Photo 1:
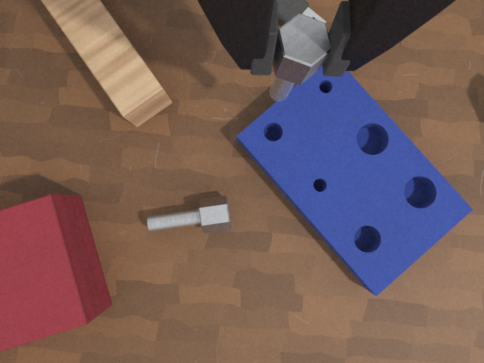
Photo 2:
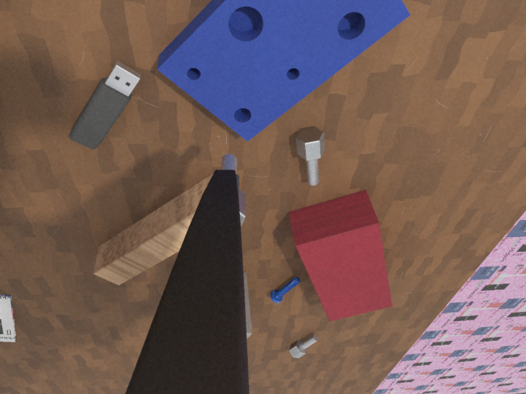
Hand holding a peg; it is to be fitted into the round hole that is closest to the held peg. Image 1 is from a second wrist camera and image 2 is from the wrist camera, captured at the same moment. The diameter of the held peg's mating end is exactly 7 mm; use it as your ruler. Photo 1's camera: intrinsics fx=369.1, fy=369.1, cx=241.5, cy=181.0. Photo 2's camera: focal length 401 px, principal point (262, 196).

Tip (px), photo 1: (278, 92)
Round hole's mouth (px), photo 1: (273, 132)
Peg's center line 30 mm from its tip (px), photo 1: (298, 53)
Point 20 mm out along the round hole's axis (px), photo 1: (277, 122)
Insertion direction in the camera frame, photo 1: [0.00, 0.06, 1.00]
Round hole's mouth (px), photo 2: (242, 115)
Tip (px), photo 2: (229, 160)
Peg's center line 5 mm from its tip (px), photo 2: (228, 167)
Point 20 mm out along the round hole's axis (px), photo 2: (246, 140)
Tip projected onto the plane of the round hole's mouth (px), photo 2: (225, 117)
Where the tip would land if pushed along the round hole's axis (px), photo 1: (271, 113)

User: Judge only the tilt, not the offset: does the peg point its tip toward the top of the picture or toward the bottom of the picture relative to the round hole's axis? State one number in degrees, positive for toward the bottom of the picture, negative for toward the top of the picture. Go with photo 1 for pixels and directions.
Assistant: 5

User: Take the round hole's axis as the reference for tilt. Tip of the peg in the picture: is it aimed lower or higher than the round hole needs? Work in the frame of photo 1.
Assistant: lower

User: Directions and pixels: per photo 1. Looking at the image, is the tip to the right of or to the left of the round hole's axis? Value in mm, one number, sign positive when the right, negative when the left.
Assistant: -0.6

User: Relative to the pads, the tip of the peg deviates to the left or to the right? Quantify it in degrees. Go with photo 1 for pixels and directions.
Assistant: Left, 5°

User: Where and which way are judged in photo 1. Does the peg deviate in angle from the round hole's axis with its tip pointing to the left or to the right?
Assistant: Left

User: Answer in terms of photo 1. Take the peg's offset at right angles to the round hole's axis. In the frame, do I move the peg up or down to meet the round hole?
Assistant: down

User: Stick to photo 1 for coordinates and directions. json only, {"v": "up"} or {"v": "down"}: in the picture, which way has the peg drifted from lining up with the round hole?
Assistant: {"v": "up"}
